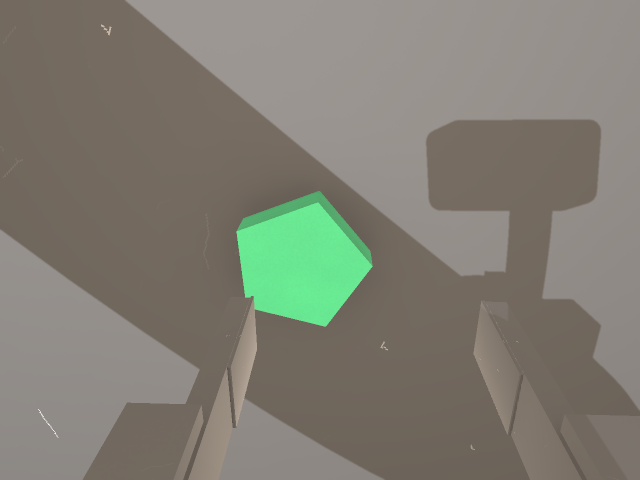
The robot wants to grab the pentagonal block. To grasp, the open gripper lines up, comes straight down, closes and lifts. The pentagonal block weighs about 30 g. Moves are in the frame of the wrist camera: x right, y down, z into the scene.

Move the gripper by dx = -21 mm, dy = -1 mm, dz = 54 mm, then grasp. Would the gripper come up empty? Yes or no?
No
